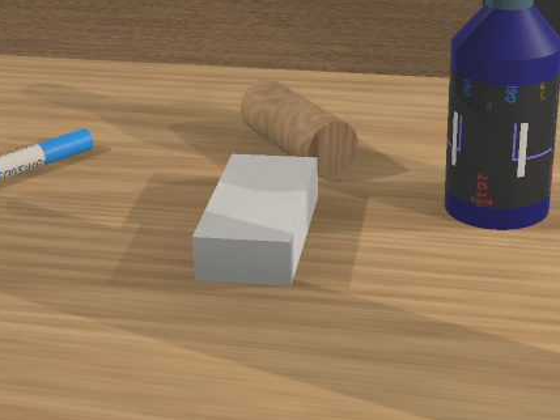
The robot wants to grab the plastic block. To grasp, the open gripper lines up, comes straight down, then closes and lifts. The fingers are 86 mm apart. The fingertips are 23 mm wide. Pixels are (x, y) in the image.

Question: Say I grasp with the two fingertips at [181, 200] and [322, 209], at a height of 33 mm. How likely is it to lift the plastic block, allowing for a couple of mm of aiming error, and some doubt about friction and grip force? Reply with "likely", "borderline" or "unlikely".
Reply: unlikely
